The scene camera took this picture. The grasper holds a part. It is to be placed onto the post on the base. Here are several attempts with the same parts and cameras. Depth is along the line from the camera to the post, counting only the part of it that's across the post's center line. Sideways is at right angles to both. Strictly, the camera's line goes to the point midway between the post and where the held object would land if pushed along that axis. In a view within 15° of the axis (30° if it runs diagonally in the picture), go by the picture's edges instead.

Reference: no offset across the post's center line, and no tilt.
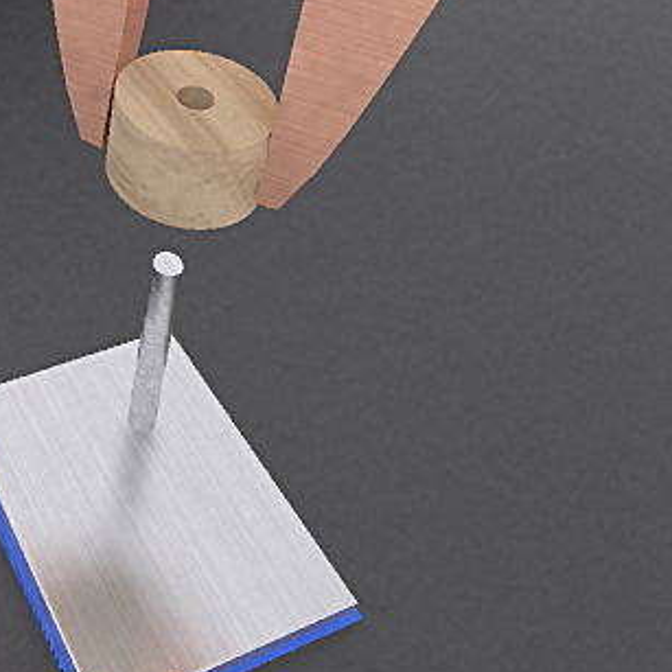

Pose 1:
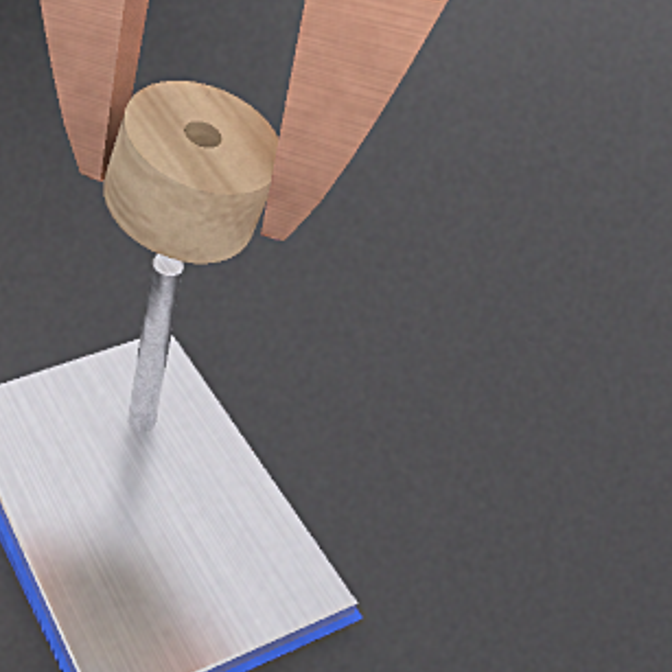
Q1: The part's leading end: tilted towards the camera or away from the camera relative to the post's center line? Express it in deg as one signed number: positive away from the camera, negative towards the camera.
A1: 1
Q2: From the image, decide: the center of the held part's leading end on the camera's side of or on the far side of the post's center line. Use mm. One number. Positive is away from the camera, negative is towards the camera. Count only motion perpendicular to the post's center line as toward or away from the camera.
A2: 0
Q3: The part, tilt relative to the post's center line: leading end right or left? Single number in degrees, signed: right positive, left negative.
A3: -8
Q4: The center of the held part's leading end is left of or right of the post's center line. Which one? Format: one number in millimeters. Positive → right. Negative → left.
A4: 0

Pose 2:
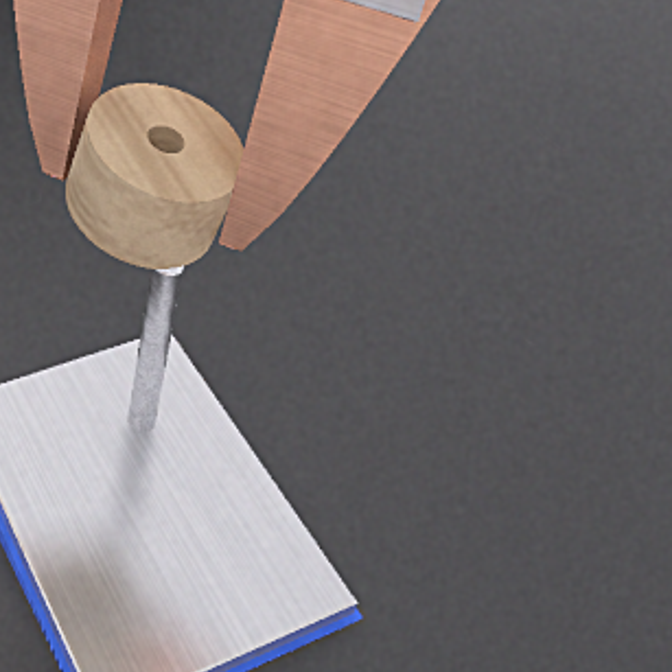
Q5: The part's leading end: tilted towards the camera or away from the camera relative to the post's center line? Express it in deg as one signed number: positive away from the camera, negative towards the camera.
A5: 2
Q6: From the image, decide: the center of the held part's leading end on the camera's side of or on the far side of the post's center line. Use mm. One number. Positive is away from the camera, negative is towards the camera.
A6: -4
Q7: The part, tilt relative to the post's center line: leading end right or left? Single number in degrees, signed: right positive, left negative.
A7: -9
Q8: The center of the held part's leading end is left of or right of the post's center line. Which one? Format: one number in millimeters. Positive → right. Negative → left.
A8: -8

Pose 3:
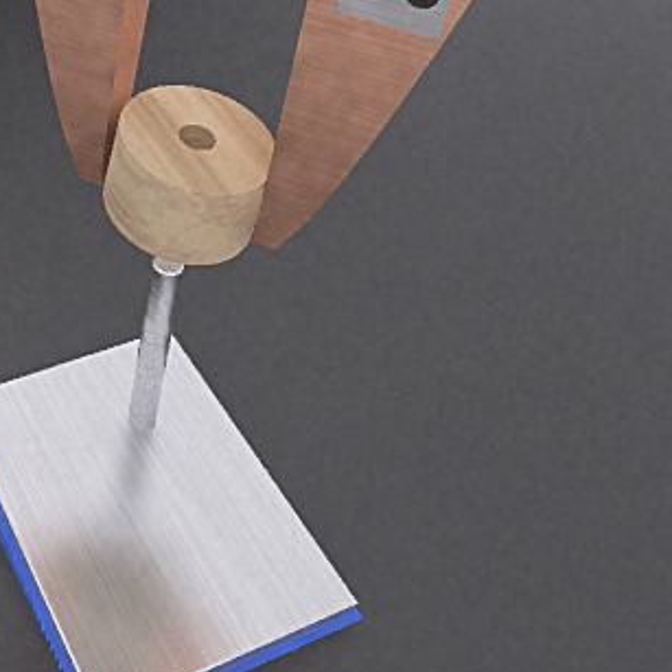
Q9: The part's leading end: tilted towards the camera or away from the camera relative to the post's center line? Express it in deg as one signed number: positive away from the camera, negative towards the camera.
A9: 1
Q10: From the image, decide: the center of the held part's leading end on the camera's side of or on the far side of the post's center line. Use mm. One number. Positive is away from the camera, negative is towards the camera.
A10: 1
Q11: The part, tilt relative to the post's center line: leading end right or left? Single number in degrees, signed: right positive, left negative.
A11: -5
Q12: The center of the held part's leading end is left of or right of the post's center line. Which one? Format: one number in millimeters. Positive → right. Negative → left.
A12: 0

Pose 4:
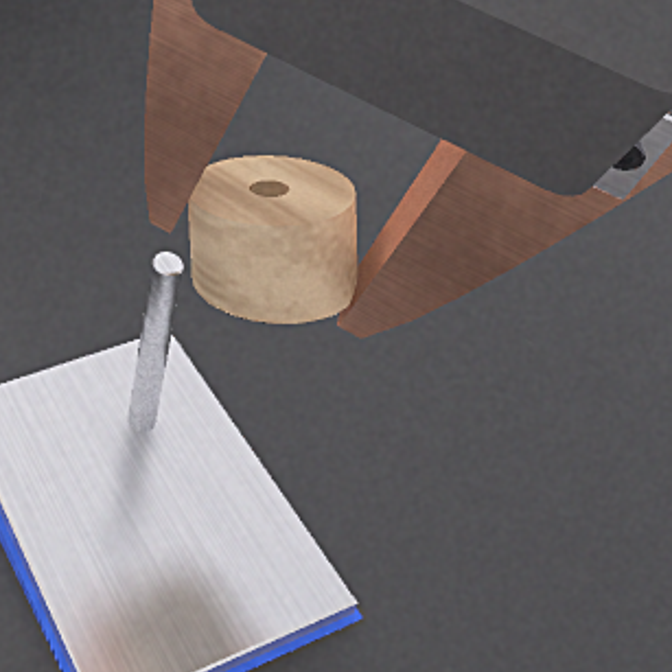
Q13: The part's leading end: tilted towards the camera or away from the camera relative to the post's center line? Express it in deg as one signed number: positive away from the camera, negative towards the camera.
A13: -16
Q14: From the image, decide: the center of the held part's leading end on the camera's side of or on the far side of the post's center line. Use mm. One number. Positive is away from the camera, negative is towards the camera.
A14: -9
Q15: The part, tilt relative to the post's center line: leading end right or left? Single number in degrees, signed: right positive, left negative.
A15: 13
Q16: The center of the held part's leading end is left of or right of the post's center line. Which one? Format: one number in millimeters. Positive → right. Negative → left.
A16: 22

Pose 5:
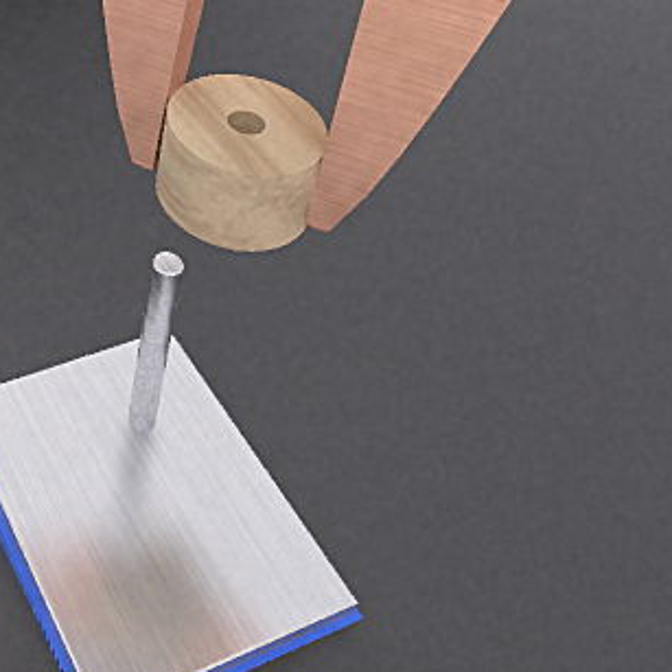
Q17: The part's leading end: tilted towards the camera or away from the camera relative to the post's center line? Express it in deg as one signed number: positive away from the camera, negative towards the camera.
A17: 0
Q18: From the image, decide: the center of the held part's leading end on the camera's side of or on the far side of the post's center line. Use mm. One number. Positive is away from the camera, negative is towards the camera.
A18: 6
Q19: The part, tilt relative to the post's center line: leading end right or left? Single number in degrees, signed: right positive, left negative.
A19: 0
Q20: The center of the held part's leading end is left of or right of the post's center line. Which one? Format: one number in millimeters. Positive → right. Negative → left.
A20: 11
